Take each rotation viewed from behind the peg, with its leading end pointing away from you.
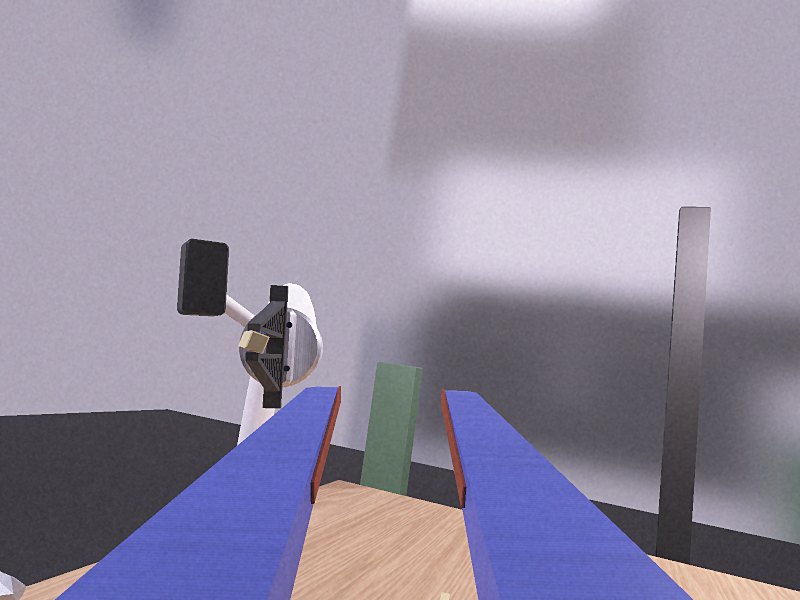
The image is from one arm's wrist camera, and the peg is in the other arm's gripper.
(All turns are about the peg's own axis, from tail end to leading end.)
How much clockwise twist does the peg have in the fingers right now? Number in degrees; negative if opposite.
-18
